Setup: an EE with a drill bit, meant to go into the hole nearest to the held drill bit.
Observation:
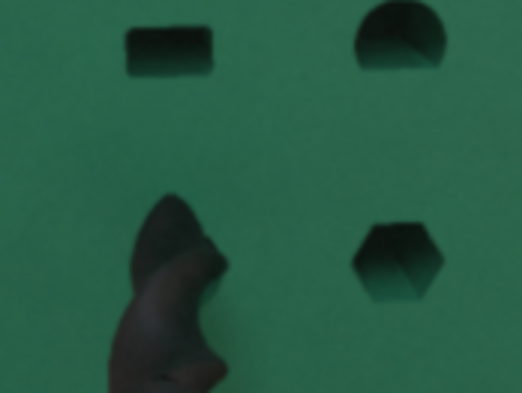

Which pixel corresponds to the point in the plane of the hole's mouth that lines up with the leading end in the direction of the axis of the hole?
(181, 218)

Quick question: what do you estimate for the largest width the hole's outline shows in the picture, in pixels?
94 px

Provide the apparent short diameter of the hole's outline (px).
89 px

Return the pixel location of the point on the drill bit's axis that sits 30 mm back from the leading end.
(169, 356)

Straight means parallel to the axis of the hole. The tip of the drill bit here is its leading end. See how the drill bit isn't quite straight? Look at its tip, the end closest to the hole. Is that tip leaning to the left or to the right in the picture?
Right

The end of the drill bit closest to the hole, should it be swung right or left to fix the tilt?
It should be swung left.

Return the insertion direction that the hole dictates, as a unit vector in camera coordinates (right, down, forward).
[0.00, -0.24, 0.97]

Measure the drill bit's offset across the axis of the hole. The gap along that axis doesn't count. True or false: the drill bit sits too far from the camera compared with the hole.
False

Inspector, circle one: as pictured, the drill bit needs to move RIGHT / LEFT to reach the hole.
Left

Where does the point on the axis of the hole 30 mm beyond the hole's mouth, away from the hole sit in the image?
(185, 392)

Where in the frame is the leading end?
(183, 234)

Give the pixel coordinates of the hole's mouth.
(176, 269)
